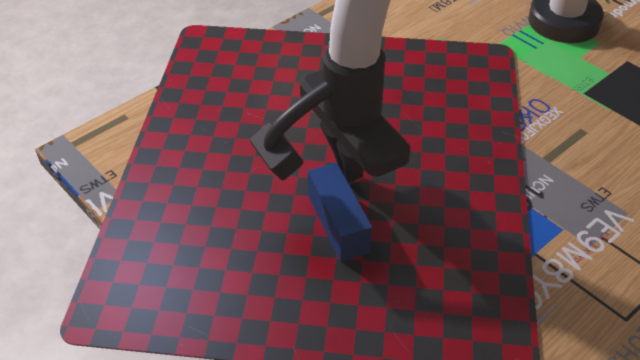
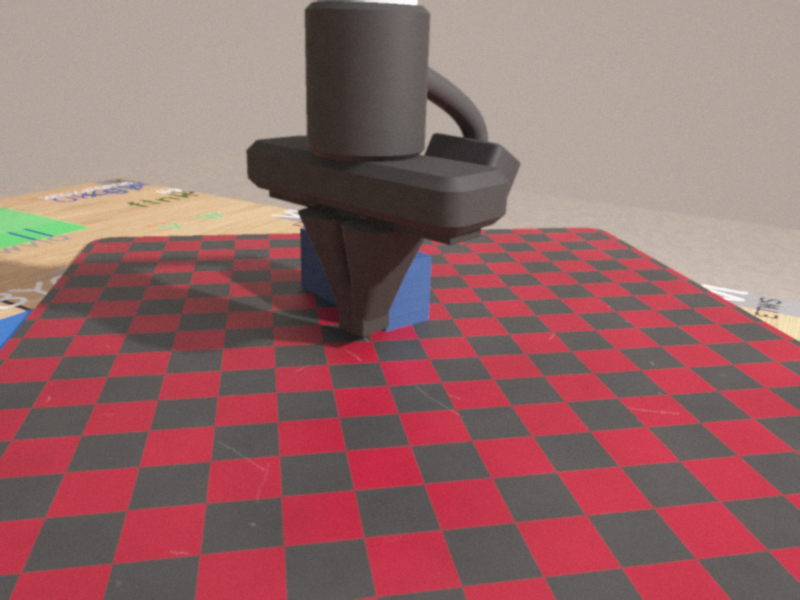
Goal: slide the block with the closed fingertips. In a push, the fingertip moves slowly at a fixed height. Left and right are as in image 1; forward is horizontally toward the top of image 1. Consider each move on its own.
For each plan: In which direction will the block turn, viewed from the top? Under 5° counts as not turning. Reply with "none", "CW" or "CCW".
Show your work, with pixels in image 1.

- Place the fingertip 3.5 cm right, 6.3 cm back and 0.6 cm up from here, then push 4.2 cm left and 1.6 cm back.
Center of mass: (338, 210)
Path: (388, 217) to (345, 230)
Looking along the push, its line passes 2.2 cm left of the center of mass.
Pushing on the left turns it clockwise.
Answer: CW

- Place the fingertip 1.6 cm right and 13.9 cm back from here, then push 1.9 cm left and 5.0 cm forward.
Center of mass: (338, 210)
Path: (373, 286) to (351, 243)
The line of the push goes through the center of mass.
That leaves almost no lever to turn it.
Answer: none

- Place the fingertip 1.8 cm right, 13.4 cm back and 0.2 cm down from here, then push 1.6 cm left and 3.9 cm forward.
Center of mass: (338, 210)
Path: (374, 283) to (355, 249)
The line of the push goes through the center of mass.
That leaves almost no lever to turn it.
Answer: none
